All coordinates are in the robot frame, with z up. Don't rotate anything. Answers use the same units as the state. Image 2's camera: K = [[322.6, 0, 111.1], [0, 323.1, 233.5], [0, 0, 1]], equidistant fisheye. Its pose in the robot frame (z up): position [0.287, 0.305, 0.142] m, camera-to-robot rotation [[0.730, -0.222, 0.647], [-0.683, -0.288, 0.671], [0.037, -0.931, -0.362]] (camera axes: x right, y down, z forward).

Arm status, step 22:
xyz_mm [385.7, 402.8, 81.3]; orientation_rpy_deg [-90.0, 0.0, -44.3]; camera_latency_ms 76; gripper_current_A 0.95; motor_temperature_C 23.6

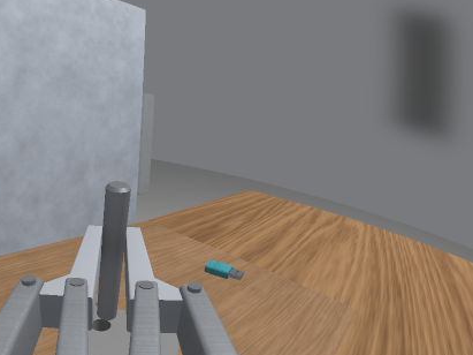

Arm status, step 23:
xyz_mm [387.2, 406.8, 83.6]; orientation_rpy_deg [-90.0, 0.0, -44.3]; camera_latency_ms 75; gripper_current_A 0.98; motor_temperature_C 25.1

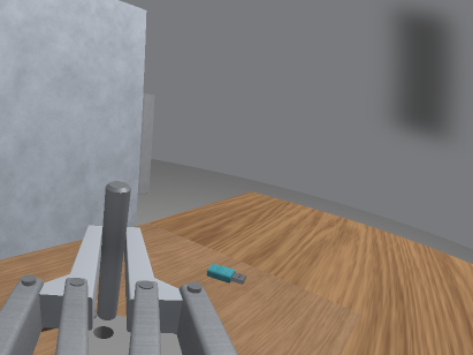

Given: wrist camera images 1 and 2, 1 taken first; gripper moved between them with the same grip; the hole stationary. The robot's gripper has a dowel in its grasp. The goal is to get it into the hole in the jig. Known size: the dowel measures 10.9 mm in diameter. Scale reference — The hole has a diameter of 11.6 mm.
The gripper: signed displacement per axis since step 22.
[1.5, 4.0, 2.3]
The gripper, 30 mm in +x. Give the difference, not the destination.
[30.0, 0.0, 0.0]
